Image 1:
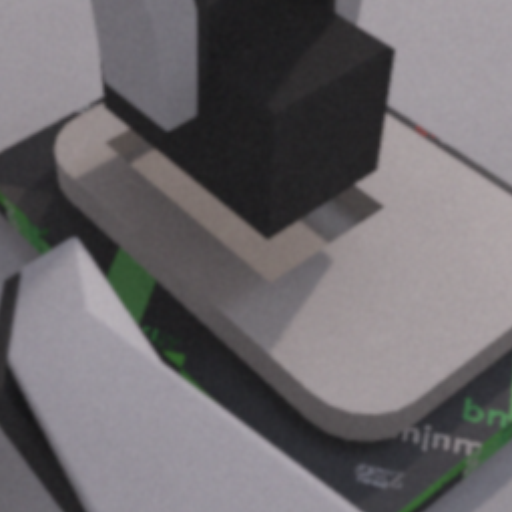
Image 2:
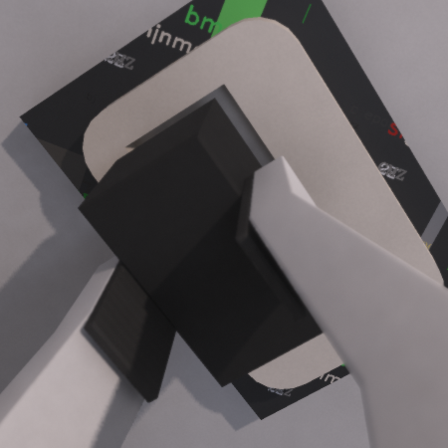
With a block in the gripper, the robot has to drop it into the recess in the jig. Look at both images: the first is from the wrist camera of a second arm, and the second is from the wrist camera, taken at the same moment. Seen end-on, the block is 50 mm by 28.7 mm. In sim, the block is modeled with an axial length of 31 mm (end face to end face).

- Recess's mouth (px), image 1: (239, 173)
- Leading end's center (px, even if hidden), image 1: (235, 140)
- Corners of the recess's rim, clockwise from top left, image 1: (104, 142), (213, 82), (385, 206), (270, 282)
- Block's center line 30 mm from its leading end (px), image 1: (238, 18)
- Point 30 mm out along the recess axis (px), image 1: (242, 58)
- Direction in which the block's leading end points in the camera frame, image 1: [0.07, 0.69, 0.72]
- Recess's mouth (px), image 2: (231, 196)
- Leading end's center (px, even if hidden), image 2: (224, 210)
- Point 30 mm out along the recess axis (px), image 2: (220, 249)
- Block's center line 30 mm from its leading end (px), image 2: (211, 269)
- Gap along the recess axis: 9.2 mm
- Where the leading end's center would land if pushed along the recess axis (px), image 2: (227, 196)
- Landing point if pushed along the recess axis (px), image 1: (234, 173)
